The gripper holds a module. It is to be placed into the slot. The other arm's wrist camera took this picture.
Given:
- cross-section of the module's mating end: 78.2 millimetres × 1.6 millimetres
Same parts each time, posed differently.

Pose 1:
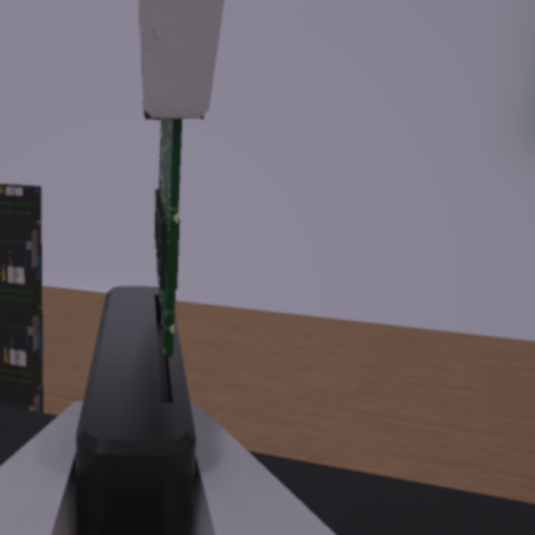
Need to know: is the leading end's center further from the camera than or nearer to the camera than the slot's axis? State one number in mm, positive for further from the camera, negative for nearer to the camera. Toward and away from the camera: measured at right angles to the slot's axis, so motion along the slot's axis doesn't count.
0
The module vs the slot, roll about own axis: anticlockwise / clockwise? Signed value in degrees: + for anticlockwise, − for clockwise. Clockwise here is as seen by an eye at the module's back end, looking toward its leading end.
0
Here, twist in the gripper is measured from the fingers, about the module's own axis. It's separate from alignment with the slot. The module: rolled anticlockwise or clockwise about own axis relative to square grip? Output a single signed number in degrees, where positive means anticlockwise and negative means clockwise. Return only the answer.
0
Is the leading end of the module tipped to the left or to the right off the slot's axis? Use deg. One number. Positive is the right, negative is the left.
0
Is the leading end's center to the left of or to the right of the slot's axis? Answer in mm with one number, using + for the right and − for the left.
0
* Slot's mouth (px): x=161, y=335
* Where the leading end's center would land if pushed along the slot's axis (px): x=161, y=335
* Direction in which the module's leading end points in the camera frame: [-0.02, 0.96, 0.28]

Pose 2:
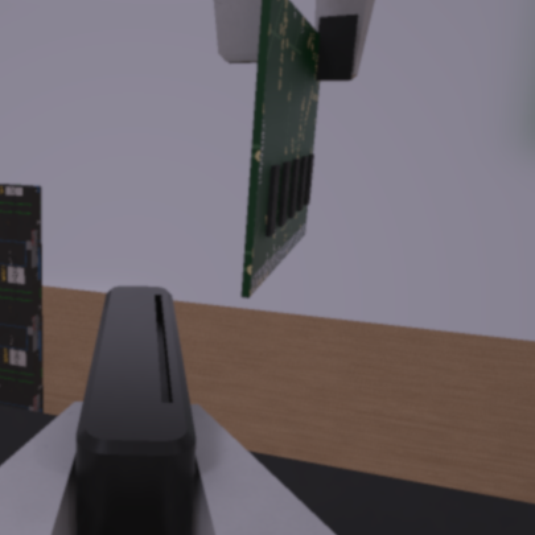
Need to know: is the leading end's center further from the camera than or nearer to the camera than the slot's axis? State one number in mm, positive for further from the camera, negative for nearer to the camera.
+5
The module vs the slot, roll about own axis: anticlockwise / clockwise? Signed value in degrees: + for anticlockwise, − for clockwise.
-21
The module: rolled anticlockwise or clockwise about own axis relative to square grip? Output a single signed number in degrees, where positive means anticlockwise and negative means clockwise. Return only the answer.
+11
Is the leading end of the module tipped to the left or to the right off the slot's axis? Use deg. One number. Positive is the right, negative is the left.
0
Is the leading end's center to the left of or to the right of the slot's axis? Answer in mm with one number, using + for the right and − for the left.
+28
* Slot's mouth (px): x=161, y=335
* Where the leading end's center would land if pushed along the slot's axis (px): x=273, y=337
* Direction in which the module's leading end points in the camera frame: [-0.02, 0.96, 0.28]

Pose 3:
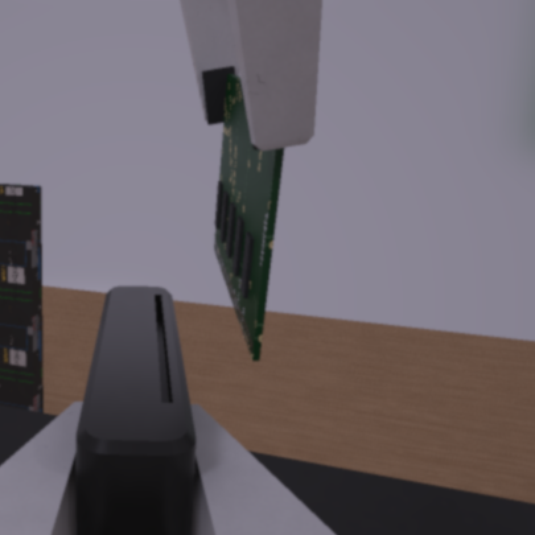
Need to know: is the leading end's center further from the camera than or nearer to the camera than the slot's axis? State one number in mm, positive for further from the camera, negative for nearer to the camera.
+17
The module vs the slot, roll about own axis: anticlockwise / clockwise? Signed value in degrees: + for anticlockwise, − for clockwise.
0
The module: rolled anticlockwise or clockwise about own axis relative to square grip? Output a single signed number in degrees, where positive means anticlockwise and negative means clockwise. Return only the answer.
0
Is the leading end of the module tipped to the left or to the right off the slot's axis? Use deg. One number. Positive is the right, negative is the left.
-1
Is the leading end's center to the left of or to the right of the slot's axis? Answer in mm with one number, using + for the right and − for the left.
+18
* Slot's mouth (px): x=161, y=335
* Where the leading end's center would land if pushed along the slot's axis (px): x=230, y=319
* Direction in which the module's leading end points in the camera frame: [-0.03, 0.92, 0.39]

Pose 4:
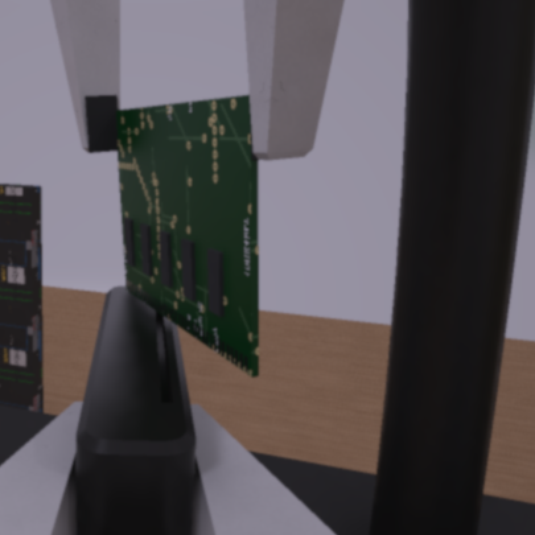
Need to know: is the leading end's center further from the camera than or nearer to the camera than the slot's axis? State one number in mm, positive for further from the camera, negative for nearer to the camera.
+5
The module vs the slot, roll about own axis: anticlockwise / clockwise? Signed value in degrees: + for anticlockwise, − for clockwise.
+20
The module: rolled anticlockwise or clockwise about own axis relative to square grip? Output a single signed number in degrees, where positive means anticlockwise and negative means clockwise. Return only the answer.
-7
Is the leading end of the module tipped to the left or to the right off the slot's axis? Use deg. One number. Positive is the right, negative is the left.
+4
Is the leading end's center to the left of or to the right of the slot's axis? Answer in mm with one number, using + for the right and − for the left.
+4
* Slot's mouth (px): x=161, y=335
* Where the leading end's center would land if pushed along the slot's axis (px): x=177, y=329
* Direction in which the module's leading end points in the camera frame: [0.06, 0.96, 0.28]

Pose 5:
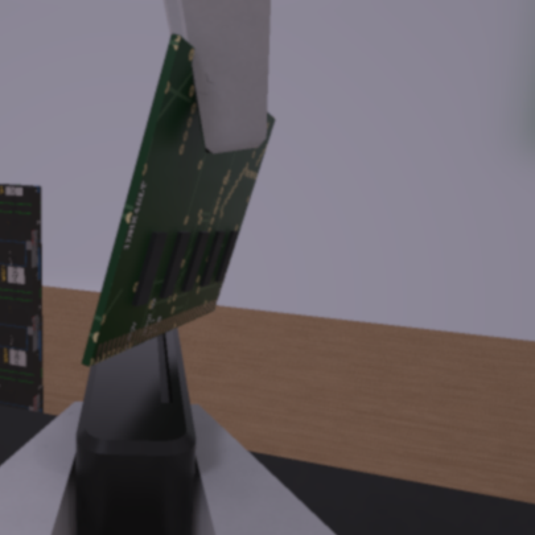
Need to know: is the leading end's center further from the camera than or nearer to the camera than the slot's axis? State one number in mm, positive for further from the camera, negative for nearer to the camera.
-15
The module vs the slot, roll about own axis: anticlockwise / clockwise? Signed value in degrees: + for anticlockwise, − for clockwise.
-23
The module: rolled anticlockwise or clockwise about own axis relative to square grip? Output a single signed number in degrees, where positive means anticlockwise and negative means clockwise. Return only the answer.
-24
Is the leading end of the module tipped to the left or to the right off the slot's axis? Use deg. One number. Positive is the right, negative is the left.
-14
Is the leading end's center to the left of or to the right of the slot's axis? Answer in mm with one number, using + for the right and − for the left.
+1
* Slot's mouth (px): x=161, y=335
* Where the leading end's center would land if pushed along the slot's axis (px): x=163, y=357
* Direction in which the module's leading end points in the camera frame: [-0.27, 0.94, 0.23]

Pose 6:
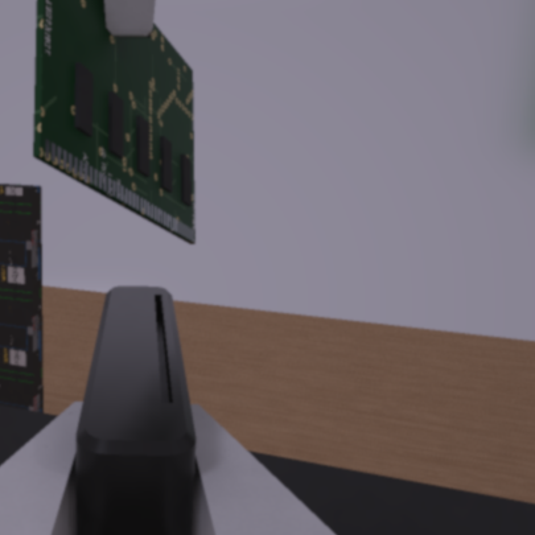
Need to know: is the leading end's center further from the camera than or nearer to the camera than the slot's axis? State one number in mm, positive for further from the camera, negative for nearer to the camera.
0
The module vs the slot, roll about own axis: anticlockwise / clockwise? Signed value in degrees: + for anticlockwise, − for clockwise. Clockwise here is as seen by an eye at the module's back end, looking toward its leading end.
-26
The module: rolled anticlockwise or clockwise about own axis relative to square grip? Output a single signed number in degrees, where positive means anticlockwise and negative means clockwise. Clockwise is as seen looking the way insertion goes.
-26
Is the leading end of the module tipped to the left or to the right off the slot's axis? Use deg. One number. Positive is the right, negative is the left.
+2
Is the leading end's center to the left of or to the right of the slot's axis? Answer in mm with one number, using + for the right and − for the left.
-8
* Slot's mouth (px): x=161, y=335
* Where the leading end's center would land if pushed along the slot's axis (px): x=130, y=334
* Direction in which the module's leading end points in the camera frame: [0.00, 0.99, -0.14]

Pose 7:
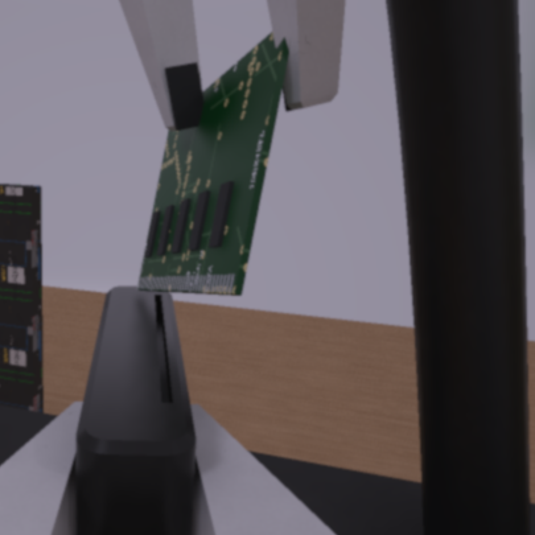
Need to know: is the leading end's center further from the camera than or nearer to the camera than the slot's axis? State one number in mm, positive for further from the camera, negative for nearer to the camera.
+3
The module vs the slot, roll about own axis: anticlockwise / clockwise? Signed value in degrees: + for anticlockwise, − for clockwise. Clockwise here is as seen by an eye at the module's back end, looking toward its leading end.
+13
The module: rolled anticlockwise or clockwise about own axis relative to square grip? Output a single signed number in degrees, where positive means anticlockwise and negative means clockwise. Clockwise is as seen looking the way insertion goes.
-17
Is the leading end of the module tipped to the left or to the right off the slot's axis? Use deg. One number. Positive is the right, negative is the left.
-9
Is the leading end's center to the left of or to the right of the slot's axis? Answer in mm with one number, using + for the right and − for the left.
+3
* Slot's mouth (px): x=161, y=335
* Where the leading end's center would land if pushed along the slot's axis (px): x=175, y=332
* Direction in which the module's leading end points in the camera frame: [-0.19, 0.98, -0.01]

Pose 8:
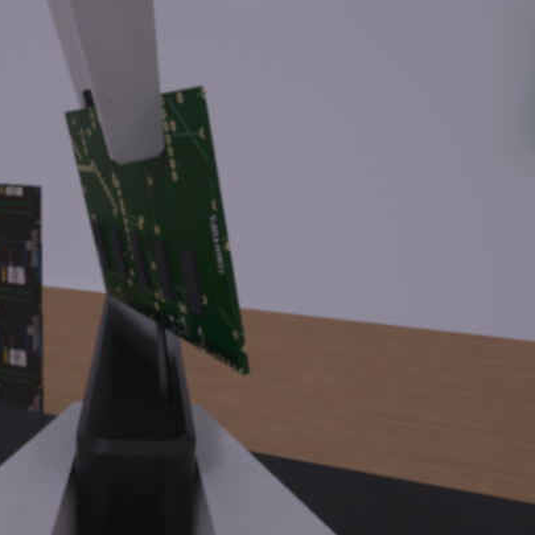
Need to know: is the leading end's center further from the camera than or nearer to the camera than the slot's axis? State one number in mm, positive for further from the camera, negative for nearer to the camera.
0
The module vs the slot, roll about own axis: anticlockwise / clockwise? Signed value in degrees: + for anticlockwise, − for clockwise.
+23
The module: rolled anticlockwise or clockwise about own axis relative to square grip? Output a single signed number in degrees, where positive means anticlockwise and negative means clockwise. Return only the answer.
+14
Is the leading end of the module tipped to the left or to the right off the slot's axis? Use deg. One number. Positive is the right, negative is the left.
+13
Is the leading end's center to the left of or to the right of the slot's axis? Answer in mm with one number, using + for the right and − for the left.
0
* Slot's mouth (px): x=161, y=335
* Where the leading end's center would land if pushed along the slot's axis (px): x=161, y=335
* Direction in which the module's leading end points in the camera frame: [0.20, 0.93, 0.31]
